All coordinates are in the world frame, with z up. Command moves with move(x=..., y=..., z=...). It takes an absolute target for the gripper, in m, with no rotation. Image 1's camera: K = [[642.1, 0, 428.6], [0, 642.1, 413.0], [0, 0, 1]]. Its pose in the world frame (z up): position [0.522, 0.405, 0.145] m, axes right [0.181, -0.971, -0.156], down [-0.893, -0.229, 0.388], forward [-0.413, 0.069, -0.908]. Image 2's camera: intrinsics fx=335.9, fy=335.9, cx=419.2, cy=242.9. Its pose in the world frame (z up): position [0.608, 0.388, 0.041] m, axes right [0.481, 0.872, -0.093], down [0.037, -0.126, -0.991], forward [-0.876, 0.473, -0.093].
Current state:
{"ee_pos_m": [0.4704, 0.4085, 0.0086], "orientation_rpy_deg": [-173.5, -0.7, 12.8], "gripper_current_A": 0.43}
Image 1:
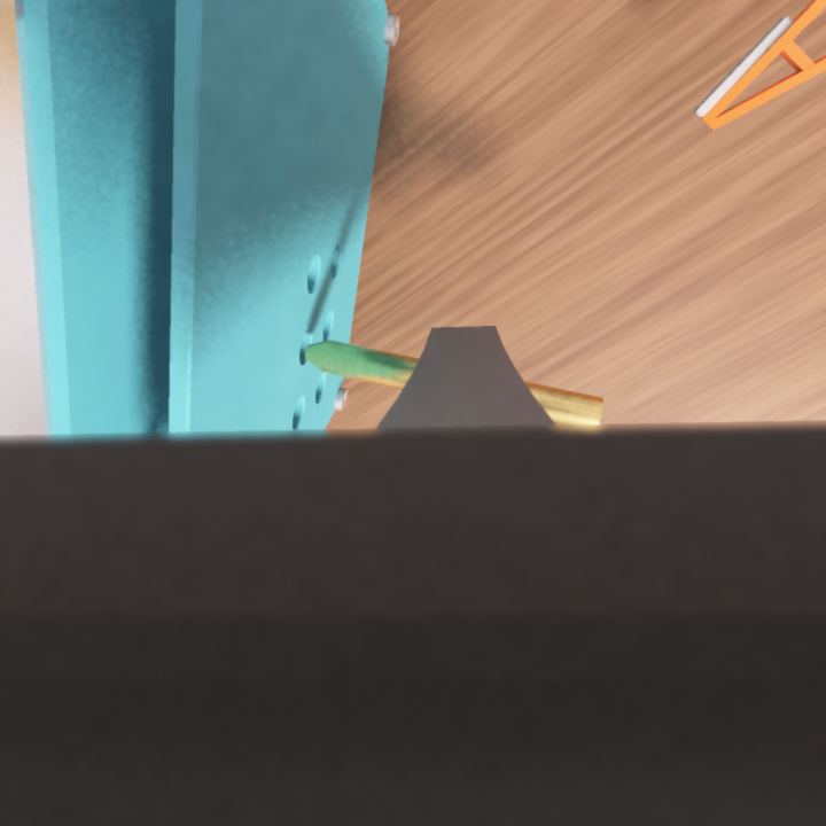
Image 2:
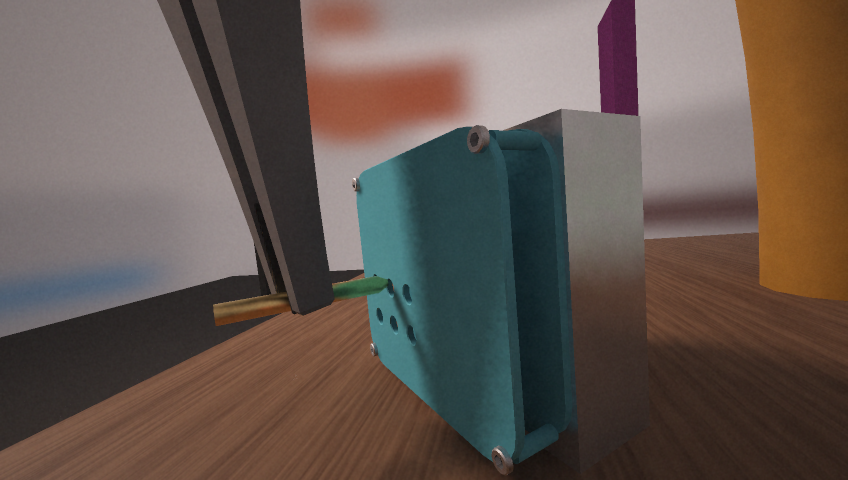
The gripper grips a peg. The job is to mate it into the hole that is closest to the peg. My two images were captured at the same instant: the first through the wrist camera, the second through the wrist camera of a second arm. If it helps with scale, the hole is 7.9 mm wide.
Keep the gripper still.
move(x=0.4704, y=0.4085, z=0.0086)

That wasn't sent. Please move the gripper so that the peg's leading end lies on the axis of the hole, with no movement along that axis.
move(x=0.4704, y=0.4085, z=0.0059)
